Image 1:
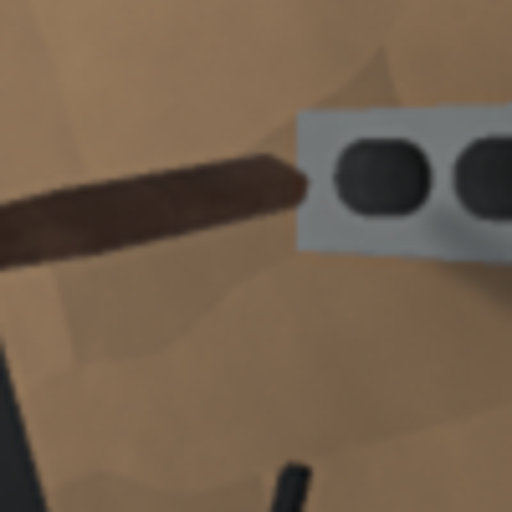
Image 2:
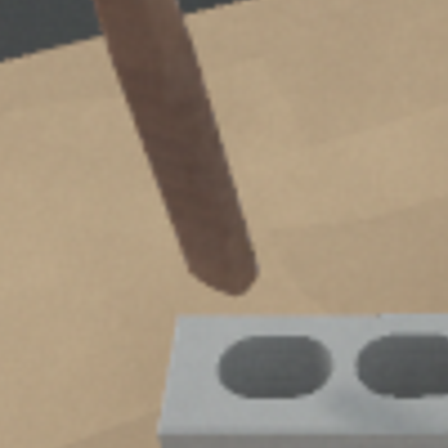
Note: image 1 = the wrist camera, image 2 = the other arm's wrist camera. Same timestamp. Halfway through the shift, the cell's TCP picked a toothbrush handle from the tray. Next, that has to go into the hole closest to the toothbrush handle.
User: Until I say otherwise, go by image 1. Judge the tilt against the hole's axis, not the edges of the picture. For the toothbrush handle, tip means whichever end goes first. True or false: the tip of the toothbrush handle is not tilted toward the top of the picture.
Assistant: False
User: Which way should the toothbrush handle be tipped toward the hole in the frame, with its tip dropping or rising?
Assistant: dropping
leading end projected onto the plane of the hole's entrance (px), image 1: (353,177)
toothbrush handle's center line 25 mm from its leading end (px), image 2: (193,177)
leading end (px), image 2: (228,283)
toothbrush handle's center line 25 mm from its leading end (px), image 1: (193,198)
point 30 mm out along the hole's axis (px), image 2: (258,239)
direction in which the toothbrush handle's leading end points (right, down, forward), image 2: [0.12, 0.60, 0.79]
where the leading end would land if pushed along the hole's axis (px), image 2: (241,366)
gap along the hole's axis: 20 mm
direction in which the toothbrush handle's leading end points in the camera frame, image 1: [0.72, -0.12, 0.68]
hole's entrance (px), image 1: (381,177)
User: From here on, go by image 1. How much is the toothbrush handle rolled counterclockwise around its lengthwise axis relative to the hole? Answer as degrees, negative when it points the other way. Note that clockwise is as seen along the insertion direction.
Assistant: -28
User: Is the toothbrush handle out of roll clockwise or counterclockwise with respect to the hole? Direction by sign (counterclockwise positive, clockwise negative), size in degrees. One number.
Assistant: -28
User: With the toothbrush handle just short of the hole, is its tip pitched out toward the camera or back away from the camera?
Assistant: Out toward the camera
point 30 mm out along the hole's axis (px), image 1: (289,179)
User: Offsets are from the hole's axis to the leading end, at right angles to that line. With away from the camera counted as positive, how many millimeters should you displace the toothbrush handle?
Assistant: -6 mm
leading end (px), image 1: (292,178)
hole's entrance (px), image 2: (275,366)
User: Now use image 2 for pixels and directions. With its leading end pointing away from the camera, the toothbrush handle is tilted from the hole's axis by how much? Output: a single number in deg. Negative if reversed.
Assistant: 6
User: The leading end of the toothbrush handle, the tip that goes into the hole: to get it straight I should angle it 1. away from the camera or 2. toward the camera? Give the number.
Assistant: 2
